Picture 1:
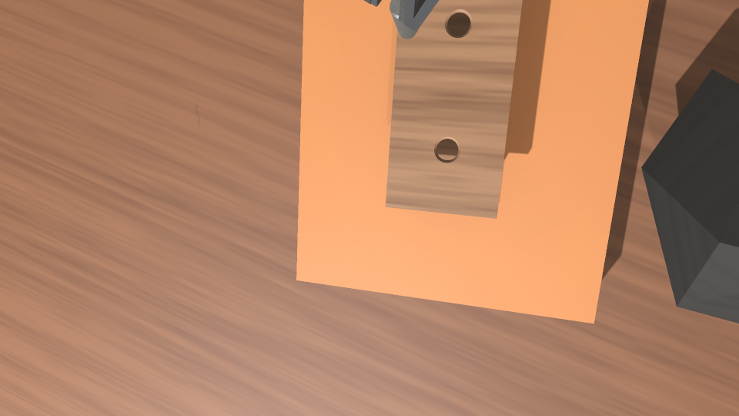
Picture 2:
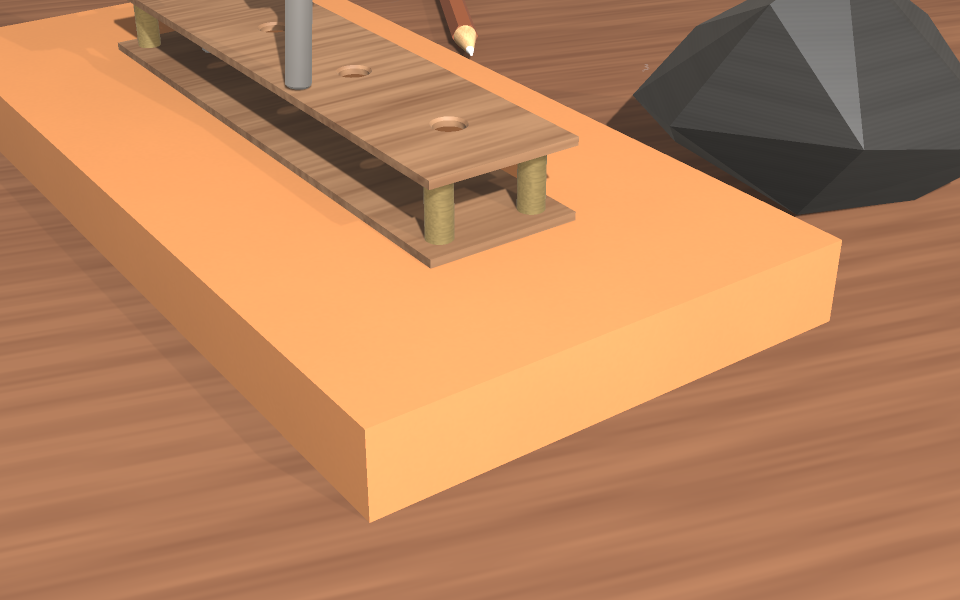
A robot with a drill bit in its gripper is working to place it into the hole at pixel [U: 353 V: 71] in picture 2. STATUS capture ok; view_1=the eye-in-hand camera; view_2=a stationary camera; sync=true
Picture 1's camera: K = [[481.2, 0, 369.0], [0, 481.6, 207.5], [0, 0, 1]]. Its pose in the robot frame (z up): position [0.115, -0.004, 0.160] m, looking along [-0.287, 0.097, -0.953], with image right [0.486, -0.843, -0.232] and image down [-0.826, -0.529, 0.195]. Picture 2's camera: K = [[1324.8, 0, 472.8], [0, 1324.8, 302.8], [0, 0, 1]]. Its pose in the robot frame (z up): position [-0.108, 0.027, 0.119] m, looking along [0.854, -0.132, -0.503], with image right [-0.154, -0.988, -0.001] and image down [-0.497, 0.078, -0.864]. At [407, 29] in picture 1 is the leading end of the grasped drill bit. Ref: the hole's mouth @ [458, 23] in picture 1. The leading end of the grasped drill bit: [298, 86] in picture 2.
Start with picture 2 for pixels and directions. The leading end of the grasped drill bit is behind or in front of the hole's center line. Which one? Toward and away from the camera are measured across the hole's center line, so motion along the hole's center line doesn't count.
In front

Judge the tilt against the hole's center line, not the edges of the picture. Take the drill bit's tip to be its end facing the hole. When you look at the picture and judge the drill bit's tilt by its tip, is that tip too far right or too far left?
The tip is too far left.

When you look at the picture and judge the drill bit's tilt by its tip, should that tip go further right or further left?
The tip should go further right.

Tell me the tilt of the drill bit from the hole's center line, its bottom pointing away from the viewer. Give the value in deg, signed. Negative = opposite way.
-4

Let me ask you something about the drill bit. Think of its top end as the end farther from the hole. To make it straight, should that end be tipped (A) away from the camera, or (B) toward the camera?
B
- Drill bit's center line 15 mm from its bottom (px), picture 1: [404, 16]
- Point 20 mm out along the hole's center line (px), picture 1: [453, 7]
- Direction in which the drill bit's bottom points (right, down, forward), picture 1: [0.13, -0.17, 0.98]
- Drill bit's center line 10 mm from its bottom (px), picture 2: [298, 31]
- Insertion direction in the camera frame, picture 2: [0.00, 0.86, 0.50]
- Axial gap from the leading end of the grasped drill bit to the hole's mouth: 0 mm
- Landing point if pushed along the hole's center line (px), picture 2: [298, 88]
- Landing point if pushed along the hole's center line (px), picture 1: [407, 29]
